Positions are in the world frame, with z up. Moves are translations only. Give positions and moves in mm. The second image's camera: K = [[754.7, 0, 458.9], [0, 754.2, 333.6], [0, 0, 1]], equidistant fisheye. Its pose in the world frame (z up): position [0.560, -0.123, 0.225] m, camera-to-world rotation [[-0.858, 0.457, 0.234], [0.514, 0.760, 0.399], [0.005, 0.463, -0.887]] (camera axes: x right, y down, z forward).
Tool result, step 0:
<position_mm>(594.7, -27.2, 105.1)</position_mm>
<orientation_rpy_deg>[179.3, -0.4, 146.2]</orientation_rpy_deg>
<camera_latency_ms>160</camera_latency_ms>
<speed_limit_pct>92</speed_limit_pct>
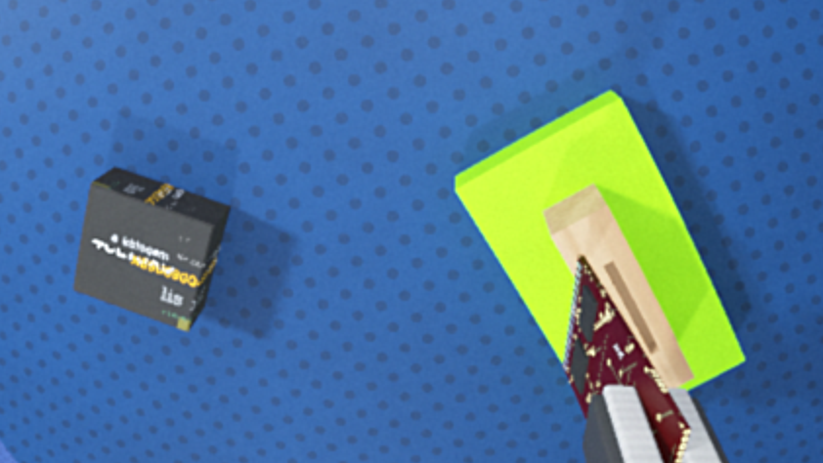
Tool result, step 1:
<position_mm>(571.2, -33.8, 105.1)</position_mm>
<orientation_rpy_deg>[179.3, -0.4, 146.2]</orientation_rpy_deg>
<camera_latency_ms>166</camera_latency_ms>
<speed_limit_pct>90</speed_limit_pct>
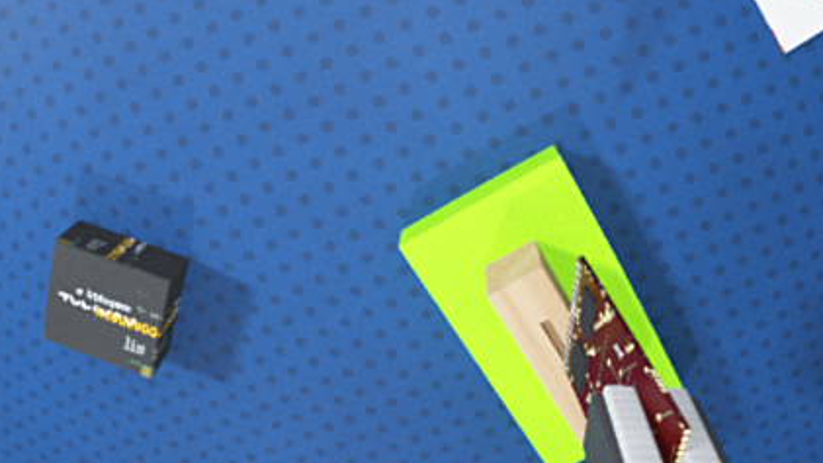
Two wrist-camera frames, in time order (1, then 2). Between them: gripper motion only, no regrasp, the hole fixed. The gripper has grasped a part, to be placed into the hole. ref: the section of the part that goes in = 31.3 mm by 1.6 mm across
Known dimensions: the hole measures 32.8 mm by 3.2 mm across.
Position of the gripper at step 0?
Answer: (594.7, -27.2, 105.1)
